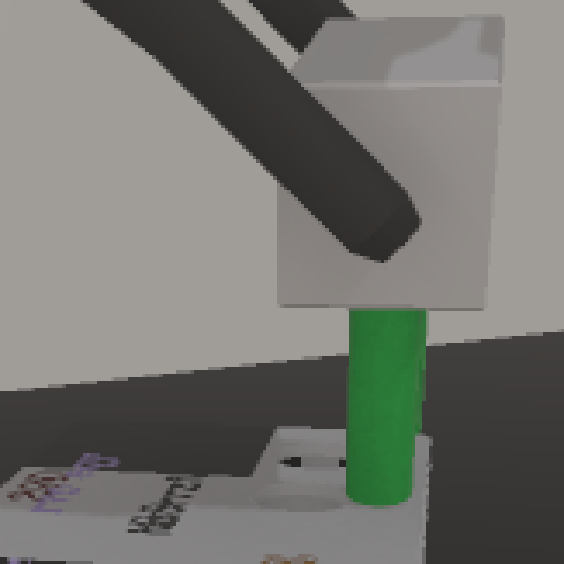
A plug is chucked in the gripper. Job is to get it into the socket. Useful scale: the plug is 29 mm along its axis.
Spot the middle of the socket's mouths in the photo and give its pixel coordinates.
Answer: [309, 475]

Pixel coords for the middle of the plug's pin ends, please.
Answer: [384, 459]

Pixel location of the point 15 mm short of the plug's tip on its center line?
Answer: [393, 262]

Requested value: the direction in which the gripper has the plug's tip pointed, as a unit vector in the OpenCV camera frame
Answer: [0.05, 0.86, 0.51]

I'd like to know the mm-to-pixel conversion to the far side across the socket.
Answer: 3.5

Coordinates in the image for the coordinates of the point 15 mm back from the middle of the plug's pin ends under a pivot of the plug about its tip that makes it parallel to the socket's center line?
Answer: [395, 255]

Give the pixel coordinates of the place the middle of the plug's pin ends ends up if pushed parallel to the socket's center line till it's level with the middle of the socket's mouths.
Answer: [383, 478]

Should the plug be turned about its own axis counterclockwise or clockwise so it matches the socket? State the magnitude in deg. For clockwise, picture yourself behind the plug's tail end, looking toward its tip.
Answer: 0.6° counterclockwise

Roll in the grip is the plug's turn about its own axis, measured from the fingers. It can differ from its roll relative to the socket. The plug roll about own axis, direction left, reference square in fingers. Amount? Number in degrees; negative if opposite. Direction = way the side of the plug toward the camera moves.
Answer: 0.0

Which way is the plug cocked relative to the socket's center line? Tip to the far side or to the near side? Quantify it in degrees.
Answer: 9.2° to the far side

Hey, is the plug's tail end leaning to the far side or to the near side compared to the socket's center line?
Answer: Near side

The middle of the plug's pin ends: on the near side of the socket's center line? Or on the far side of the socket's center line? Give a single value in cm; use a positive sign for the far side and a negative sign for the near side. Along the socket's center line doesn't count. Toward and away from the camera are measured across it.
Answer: -0.01

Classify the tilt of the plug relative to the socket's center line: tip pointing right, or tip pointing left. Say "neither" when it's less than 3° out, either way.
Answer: neither

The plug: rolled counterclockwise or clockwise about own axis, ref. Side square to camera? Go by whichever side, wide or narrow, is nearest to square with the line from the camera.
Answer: Clockwise

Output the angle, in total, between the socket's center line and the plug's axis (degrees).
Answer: 9.2
